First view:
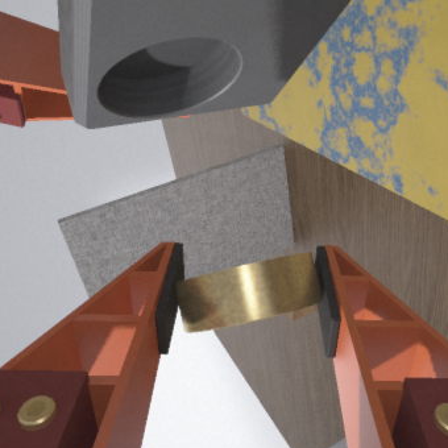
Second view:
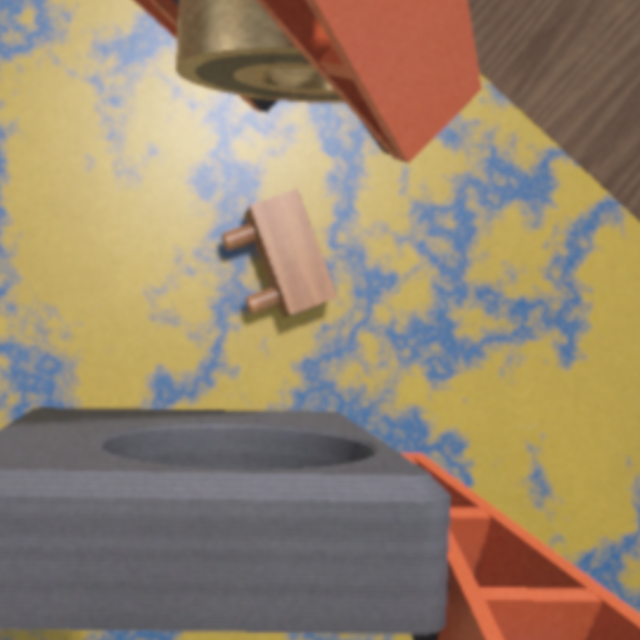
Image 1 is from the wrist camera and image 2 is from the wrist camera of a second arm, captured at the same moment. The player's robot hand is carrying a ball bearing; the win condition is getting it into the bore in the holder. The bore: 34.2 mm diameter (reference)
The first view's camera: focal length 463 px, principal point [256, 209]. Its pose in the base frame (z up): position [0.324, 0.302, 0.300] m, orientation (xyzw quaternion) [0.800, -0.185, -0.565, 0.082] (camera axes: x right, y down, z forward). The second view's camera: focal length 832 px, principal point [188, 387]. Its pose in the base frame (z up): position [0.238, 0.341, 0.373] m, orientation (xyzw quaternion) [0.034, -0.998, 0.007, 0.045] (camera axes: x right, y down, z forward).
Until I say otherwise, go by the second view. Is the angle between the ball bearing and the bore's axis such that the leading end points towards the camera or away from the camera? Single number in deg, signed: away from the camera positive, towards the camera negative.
+4

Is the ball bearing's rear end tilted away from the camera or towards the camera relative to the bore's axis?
towards

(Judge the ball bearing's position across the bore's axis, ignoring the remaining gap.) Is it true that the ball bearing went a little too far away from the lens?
Yes

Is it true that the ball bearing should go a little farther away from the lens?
No

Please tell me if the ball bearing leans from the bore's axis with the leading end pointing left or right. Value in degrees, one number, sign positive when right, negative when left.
-4

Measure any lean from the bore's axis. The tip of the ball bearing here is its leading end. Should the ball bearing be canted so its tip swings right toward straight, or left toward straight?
Right

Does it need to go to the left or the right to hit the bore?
left

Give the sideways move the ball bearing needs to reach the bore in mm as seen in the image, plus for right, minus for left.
-8 mm
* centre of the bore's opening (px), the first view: [172, 83]
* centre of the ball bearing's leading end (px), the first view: [243, 267]
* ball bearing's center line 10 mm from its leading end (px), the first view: [252, 309]
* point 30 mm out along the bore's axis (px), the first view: [209, 200]
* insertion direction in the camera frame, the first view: [-0.31, -0.93, 0.17]
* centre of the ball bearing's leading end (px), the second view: [305, 79]
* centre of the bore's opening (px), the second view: [236, 442]
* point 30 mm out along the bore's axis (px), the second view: [241, 201]
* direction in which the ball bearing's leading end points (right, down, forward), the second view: [-0.07, 0.98, 0.17]
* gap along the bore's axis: 46 mm
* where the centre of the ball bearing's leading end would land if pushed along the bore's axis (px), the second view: [295, 436]
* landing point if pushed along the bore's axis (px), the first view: [188, 97]
